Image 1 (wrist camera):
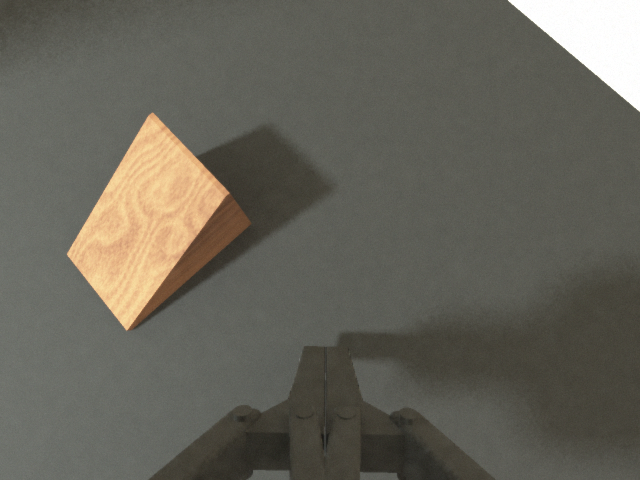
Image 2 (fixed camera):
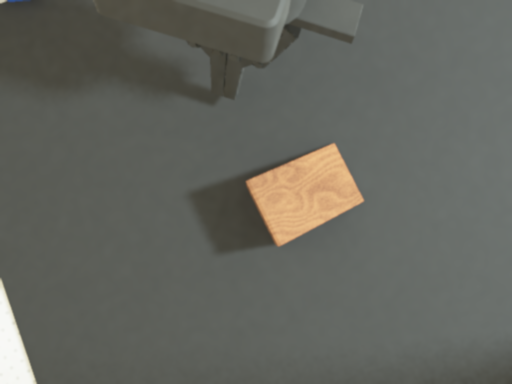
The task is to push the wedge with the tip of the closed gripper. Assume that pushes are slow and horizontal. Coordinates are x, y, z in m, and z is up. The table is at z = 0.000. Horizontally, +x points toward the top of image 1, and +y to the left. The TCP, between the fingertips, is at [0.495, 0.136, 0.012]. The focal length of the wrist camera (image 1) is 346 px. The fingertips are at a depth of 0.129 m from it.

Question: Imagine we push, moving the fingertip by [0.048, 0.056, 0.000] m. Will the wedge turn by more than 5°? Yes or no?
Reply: No
